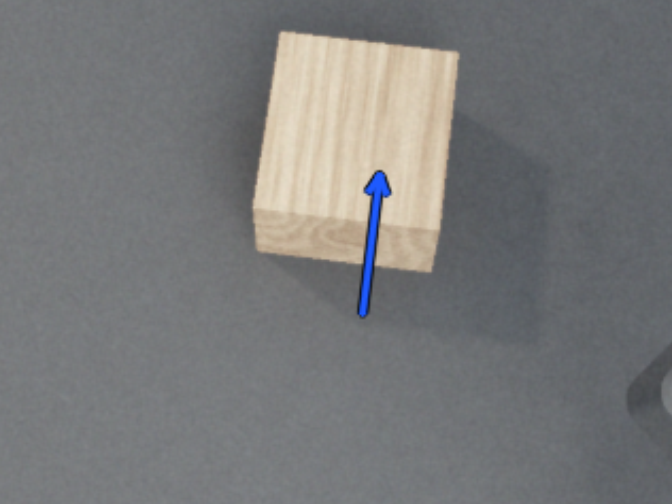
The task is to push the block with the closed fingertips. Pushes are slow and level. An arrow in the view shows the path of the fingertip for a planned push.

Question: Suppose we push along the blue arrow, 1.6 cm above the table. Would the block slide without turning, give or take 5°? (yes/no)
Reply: no
